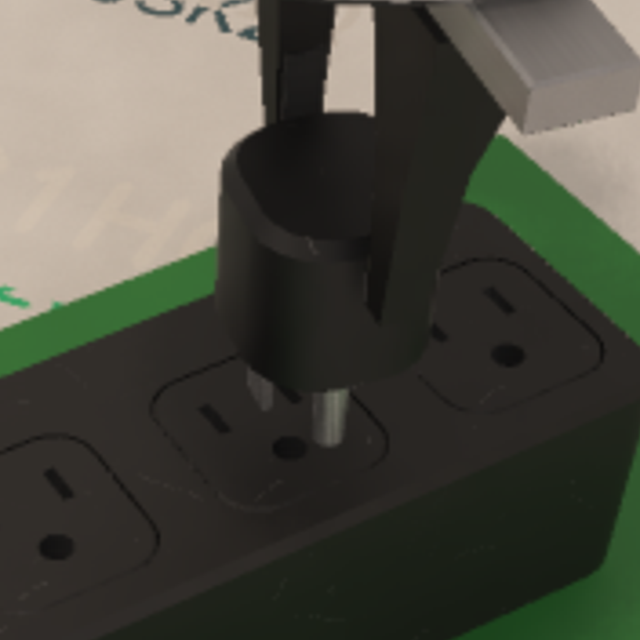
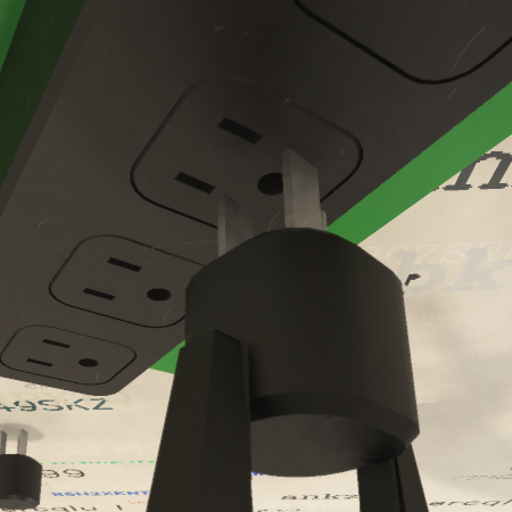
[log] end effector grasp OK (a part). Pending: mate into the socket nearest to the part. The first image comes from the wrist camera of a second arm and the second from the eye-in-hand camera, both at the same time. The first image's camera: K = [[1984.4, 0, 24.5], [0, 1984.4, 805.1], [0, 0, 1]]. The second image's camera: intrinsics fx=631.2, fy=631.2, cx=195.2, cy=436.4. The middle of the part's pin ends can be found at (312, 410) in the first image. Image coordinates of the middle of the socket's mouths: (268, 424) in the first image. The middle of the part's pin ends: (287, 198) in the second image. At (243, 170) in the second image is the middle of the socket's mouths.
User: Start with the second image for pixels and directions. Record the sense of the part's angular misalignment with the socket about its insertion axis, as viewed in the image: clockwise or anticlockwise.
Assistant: clockwise
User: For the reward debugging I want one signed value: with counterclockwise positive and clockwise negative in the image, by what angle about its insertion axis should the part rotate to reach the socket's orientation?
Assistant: 11.8°
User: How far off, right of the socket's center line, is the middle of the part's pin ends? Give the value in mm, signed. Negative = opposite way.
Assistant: 7
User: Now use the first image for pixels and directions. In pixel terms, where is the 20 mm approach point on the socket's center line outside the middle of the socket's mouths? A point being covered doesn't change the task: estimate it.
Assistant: (276, 319)
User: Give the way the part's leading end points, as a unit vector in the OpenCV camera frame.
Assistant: [0.04, 0.59, 0.80]
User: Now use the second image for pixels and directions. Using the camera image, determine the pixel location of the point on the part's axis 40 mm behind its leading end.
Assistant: (301, 442)
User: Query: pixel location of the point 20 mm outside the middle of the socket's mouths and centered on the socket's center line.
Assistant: (247, 280)
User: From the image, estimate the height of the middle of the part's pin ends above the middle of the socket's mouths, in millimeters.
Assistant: 5 mm
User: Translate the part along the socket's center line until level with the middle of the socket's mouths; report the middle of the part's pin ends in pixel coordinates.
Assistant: (285, 169)
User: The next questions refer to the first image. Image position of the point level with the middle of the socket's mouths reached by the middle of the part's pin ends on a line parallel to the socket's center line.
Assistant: (309, 438)
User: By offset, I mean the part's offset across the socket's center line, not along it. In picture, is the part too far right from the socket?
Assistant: Yes
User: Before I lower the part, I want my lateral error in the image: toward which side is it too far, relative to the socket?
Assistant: The right.
